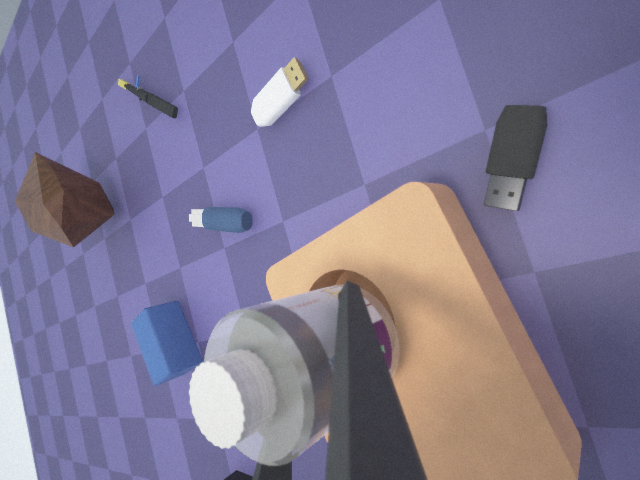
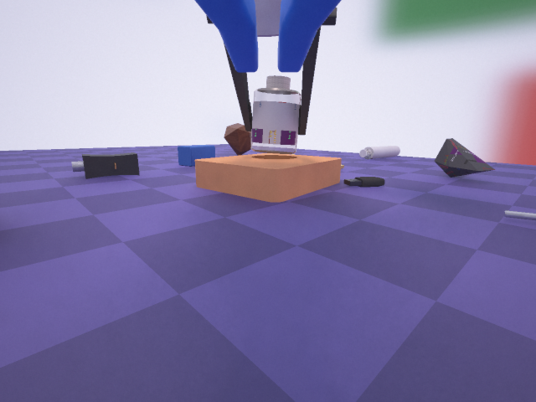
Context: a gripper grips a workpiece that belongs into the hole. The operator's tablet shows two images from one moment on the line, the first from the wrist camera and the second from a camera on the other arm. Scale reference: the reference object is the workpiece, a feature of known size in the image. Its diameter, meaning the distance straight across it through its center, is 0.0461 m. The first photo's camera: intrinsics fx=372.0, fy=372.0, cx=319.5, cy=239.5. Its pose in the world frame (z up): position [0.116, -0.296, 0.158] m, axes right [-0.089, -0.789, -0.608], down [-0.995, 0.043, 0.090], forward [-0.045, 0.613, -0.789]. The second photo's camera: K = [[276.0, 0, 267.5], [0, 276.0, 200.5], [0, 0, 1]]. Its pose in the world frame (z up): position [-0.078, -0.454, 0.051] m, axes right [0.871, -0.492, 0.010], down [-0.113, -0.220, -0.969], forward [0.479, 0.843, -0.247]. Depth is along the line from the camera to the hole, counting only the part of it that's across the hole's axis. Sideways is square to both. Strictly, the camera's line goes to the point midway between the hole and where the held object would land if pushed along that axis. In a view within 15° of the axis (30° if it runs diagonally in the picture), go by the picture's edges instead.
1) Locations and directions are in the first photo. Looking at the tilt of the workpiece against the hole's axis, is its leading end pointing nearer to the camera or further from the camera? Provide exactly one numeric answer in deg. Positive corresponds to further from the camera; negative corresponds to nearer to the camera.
+3
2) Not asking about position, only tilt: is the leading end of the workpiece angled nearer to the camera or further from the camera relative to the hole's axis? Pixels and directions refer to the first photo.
further
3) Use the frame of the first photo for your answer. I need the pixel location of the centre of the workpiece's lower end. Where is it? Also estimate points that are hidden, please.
(350, 338)
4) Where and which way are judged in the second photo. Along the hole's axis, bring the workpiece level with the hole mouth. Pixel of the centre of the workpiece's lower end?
(273, 157)
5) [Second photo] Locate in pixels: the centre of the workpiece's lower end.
(273, 151)
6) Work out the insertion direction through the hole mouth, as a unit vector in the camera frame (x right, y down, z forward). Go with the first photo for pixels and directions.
[0.61, -0.09, 0.79]
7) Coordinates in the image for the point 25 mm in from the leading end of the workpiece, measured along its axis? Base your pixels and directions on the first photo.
(314, 355)
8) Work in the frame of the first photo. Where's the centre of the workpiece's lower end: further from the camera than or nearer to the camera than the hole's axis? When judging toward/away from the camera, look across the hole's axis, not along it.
nearer
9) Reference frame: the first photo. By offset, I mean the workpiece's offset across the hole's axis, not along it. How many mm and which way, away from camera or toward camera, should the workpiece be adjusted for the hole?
2.9 mm away from the camera.
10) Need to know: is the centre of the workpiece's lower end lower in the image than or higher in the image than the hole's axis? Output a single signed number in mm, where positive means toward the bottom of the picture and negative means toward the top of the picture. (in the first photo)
+6.4
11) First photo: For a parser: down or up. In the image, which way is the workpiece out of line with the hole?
down
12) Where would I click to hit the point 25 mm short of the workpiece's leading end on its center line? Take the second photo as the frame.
(275, 126)
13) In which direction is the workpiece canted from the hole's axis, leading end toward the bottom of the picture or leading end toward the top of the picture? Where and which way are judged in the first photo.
down
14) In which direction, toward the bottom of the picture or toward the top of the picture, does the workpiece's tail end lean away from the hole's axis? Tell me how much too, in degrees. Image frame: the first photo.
up, 2°
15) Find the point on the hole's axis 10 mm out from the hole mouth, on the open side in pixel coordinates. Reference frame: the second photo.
(274, 147)
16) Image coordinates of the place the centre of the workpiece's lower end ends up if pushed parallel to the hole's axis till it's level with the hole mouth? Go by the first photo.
(357, 334)
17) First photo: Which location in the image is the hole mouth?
(346, 323)
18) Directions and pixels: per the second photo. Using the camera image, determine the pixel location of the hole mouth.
(274, 157)
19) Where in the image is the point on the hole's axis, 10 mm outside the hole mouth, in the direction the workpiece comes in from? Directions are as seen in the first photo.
(333, 329)
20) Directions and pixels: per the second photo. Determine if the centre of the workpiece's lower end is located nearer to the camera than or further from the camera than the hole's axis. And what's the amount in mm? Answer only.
nearer, 7.0 mm
